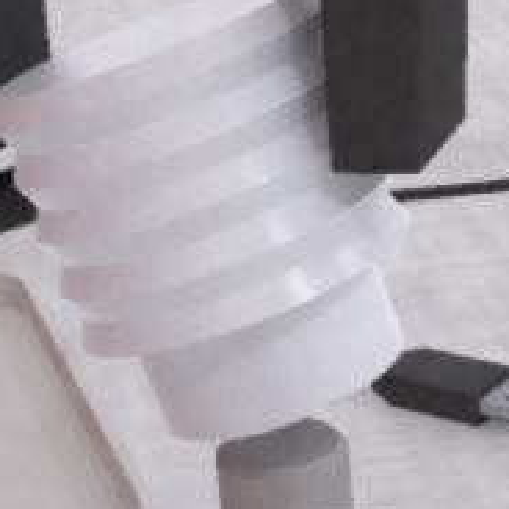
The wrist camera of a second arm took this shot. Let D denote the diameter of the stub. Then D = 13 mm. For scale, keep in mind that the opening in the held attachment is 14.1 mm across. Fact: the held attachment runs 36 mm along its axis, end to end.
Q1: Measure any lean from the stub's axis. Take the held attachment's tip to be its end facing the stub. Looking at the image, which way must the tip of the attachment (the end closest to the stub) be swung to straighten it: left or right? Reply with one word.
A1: left
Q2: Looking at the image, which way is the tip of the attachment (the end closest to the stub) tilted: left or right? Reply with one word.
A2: right
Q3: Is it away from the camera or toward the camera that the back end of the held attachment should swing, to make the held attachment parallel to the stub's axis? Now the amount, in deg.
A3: toward, 7°
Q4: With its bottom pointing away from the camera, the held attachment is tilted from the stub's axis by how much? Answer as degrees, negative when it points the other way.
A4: -7
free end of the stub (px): [281, 441]
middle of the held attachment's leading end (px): [285, 383]
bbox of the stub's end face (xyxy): [223, 416, 338, 468]
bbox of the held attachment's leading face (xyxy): [167, 328, 404, 444]
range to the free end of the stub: 19.2 cm
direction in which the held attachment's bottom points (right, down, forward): [0.36, 0.92, 0.15]
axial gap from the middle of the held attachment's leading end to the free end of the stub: 6.2 mm
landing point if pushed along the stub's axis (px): [290, 442]
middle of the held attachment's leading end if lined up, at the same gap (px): [275, 382]
